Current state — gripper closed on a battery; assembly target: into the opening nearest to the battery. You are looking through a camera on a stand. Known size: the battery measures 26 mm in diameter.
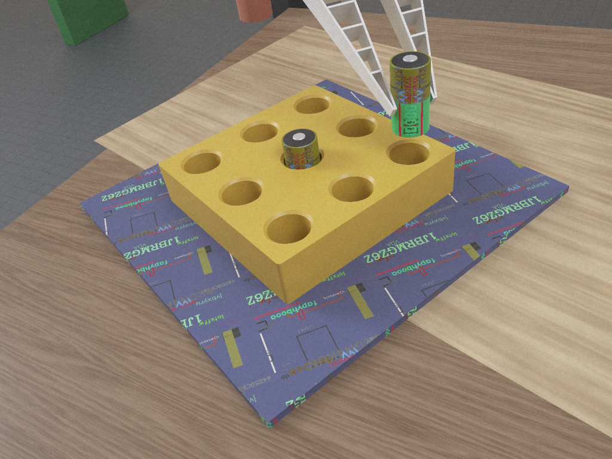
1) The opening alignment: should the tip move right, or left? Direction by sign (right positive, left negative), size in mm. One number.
-1.0

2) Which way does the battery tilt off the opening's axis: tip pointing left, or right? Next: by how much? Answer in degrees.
0 deg

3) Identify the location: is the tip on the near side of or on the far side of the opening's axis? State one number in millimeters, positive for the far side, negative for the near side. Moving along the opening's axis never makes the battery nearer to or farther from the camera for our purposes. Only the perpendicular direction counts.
-0.4

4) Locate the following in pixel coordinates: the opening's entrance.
(409, 151)

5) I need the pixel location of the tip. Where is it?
(410, 127)

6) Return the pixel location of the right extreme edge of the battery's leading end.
(429, 127)

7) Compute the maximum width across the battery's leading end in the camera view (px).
38

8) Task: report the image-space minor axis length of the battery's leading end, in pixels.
20

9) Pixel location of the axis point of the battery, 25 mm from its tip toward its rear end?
(410, 95)

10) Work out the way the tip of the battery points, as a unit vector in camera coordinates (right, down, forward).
[0.12, 0.75, 0.65]

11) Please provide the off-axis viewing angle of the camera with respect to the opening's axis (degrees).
56

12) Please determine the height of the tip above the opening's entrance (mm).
19.8

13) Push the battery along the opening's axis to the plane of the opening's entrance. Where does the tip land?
(410, 151)
